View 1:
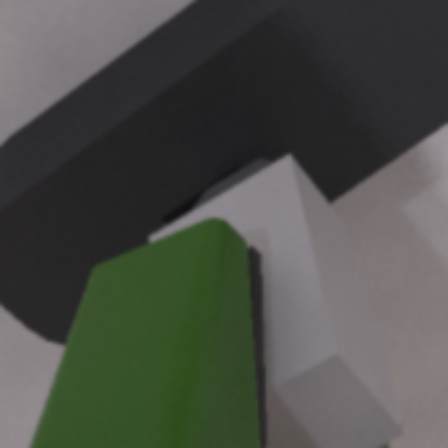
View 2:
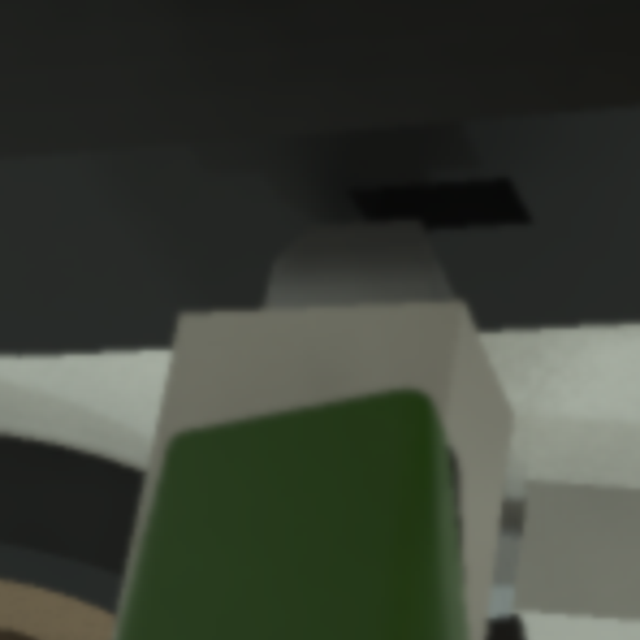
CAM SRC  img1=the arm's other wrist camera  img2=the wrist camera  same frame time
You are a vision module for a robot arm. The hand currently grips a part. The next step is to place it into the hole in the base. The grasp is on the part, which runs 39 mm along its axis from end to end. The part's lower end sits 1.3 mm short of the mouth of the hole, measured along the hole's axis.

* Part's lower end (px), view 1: [241, 183]
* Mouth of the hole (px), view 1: [212, 207]
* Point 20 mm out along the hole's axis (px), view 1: [230, 316]
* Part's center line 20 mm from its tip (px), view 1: [263, 301]
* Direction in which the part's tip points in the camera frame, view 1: [-0.16, -0.59, 0.79]
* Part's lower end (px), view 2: [371, 238]
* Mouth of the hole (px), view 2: [440, 206]
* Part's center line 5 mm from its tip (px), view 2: [359, 307]
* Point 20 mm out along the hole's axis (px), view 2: [390, 505]
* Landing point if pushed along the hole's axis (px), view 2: [374, 220]
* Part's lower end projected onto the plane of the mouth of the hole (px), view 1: [240, 177]

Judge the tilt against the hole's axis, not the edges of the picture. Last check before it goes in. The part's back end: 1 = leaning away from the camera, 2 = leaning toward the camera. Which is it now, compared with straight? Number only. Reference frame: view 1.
1

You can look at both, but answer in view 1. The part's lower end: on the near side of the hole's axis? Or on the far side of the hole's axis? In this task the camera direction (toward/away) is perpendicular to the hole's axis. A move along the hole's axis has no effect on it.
Near side

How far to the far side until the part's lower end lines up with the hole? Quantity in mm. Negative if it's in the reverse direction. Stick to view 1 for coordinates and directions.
3.1

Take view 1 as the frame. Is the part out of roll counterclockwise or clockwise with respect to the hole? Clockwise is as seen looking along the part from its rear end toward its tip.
Clockwise

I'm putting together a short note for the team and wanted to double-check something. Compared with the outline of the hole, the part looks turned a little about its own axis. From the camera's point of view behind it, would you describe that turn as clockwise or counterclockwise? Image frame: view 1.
Clockwise

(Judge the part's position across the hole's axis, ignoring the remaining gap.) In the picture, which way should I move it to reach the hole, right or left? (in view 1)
left

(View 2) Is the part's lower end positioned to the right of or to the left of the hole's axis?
Left

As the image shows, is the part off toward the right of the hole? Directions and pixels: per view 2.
No
